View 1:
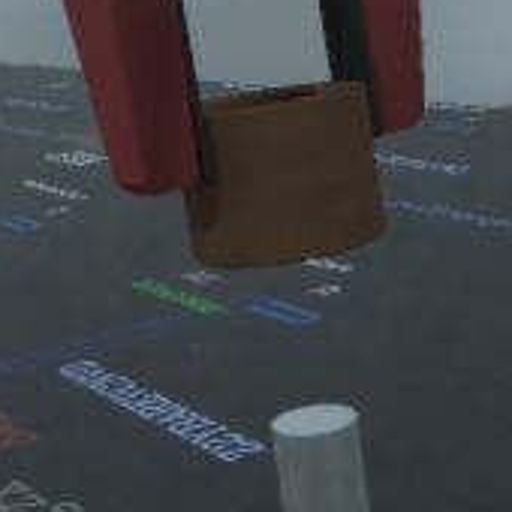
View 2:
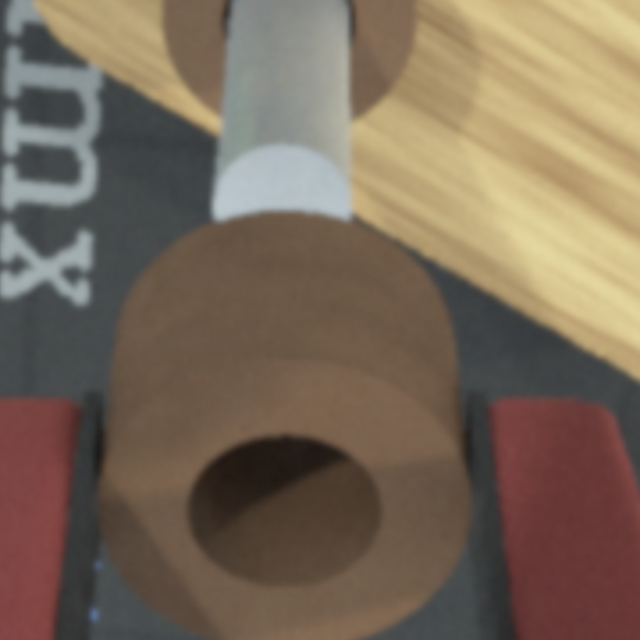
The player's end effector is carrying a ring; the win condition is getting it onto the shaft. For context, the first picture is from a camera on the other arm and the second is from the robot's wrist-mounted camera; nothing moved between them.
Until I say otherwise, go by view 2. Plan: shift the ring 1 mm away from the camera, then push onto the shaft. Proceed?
Yes. It's already straight, so go ahead.
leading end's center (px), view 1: [291, 243]
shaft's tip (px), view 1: [314, 419]
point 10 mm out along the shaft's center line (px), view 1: [301, 326]
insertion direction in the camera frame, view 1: [0.11, 0.96, 0.24]
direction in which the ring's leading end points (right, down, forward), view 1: [0.15, 0.96, 0.23]
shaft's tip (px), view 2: [282, 207]
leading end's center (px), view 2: [284, 354]
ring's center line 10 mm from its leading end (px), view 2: [284, 460]
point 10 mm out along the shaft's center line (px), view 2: [279, 286]
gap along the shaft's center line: 19 mm
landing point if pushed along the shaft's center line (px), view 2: [289, 196]
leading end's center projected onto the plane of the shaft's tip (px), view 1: [315, 422]
